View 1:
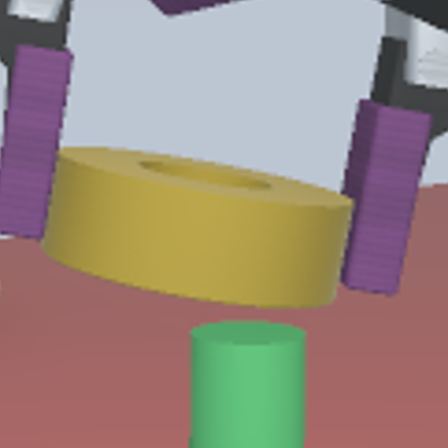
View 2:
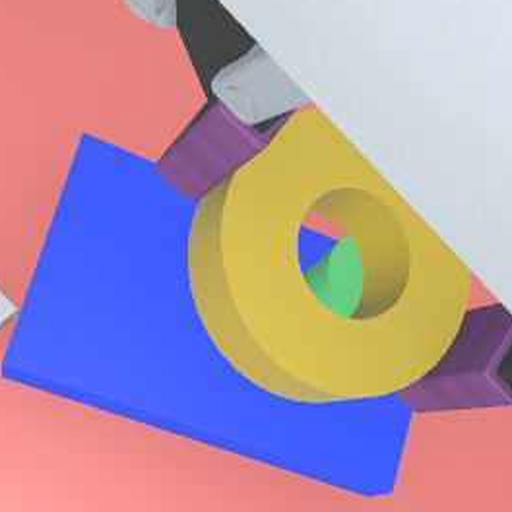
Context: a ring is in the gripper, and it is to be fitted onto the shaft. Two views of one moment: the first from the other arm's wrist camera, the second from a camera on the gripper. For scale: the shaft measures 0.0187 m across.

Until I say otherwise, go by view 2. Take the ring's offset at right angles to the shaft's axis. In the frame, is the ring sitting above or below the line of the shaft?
Below
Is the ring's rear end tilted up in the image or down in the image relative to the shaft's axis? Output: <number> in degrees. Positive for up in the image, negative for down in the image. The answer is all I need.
-6.0
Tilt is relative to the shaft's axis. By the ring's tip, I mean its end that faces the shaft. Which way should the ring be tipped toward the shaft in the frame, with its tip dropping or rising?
dropping
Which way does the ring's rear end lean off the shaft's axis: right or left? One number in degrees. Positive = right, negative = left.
7.6
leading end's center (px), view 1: [187, 272]
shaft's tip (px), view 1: [248, 332]
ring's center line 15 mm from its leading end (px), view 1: [205, 175]
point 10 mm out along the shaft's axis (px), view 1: [248, 271]
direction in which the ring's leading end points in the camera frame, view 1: [-0.17, 0.97, 0.16]
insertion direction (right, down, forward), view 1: [0.00, 0.99, 0.16]
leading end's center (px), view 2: [312, 272]
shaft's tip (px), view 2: [373, 276]
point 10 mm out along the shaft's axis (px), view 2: [395, 260]
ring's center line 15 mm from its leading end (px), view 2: [355, 254]
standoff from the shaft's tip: 12.5 mm
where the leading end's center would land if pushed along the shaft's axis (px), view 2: [289, 292]
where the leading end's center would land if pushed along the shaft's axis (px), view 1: [187, 351]
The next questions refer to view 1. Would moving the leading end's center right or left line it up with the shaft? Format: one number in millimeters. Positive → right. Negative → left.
9.5
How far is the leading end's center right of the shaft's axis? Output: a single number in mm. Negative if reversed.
-9.5
